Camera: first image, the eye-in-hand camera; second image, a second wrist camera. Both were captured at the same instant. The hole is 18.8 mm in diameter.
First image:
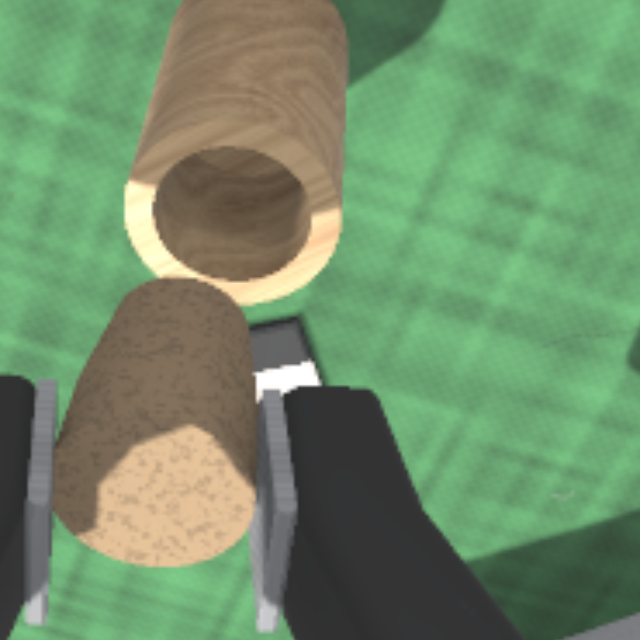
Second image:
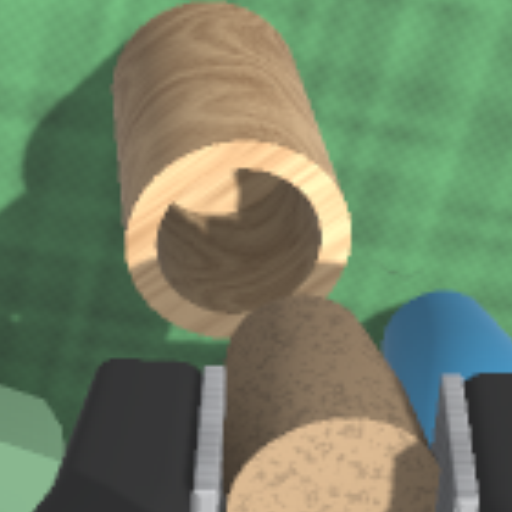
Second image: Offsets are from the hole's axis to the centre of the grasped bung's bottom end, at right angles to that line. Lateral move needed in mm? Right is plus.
-3.2 mm
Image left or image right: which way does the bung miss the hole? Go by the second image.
Image right
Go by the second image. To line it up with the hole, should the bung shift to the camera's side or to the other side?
the camera's side
